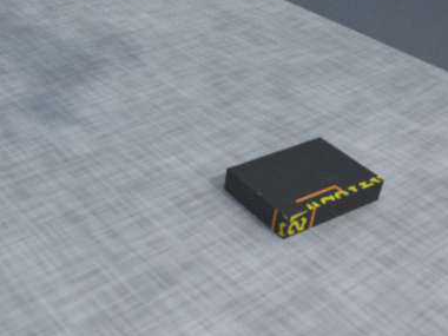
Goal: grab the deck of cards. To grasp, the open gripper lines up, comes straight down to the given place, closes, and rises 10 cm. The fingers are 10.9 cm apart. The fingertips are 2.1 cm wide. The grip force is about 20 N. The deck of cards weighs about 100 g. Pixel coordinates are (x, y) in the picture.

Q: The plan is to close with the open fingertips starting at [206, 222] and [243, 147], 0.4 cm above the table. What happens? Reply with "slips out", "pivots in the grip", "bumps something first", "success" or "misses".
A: slips out
